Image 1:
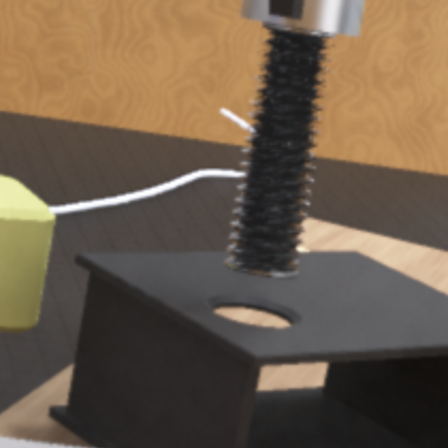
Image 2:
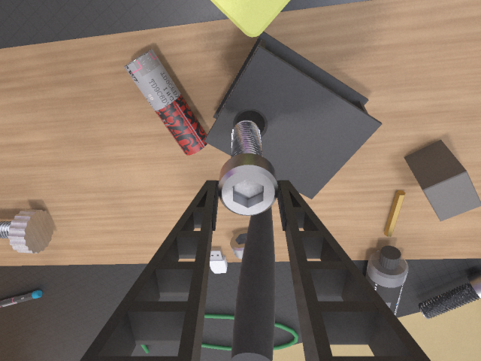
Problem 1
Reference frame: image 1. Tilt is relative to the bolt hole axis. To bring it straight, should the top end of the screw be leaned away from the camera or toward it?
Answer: Lean it 7 degrees toward the camera.

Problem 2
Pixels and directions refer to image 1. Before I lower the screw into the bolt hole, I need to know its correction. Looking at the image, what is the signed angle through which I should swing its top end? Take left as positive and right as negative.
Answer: -2°

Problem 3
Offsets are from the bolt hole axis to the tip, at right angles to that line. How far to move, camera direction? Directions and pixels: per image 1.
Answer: 2 mm away from the camera.

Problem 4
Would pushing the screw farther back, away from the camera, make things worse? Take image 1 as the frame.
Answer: No
